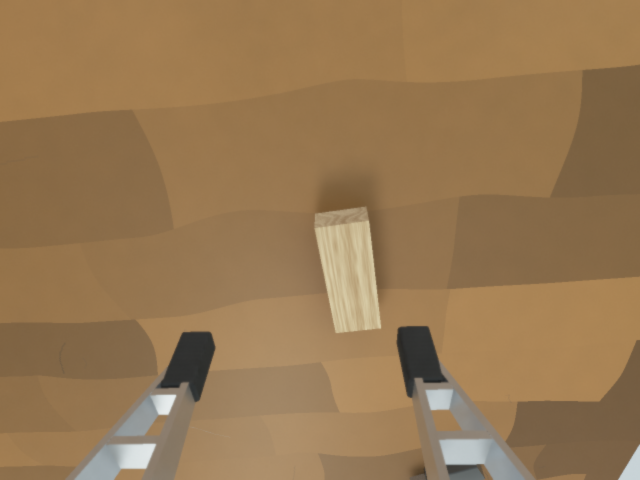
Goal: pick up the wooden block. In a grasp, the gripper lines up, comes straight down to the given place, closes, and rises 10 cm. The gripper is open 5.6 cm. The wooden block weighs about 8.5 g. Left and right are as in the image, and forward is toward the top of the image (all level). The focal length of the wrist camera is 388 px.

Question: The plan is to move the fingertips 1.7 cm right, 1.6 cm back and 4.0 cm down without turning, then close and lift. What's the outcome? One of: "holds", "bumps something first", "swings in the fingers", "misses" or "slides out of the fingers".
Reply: misses

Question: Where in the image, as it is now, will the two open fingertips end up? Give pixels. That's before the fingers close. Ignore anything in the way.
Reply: [284, 295] and [419, 291]

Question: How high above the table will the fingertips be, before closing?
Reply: 1.7 cm

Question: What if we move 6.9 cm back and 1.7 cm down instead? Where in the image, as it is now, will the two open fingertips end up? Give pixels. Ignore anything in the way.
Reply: [246, 418] and [373, 416]
